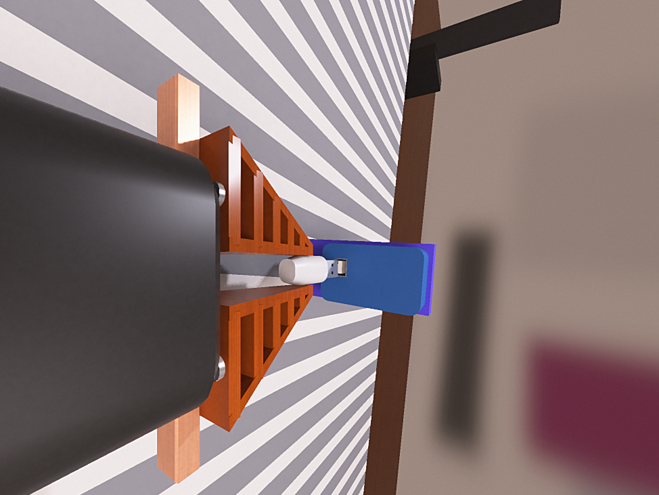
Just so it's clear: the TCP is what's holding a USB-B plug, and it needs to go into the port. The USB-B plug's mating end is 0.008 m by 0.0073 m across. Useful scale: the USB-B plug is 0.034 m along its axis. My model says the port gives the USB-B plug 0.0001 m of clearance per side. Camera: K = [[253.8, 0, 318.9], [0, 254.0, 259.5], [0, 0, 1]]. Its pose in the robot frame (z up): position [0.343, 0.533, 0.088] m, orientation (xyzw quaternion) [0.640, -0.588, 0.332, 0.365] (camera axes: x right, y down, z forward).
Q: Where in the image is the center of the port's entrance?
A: [339, 267]
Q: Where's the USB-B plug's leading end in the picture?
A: [331, 268]
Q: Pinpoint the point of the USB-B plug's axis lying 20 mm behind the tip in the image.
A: [308, 269]
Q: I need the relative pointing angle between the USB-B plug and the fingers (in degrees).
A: 0°
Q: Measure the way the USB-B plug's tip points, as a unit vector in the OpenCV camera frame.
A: [0.54, 0.00, 0.84]
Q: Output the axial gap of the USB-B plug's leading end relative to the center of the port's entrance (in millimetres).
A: 5.7 mm
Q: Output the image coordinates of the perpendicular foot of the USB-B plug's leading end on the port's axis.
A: [333, 268]
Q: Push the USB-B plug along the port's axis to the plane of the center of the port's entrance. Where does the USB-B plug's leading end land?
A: [336, 267]
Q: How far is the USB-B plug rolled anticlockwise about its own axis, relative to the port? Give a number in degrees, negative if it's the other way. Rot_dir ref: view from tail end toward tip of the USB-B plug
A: 4
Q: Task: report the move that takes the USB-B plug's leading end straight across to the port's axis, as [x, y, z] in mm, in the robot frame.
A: [0.3, 0.0, 1.2]
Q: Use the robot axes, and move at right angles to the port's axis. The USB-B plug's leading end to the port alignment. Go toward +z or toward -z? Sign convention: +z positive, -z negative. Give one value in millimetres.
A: 1.2
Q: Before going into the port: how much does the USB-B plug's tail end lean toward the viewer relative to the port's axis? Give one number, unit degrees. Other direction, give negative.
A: -1
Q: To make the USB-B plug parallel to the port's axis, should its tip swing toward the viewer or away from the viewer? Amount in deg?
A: Away, 1°
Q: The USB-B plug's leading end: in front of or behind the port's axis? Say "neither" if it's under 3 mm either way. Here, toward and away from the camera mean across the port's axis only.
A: neither
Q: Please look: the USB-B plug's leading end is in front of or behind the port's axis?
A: Behind
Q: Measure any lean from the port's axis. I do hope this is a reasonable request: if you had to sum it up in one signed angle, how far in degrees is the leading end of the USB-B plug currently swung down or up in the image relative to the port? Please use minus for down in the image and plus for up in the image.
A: -2°
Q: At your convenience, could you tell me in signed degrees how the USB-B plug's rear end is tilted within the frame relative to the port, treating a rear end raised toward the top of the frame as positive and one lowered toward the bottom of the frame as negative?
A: +2°
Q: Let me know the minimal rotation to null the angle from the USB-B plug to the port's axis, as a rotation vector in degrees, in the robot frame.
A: [2, 0, 2]
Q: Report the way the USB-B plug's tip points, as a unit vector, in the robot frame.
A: [0.04, -1.00, 0.03]
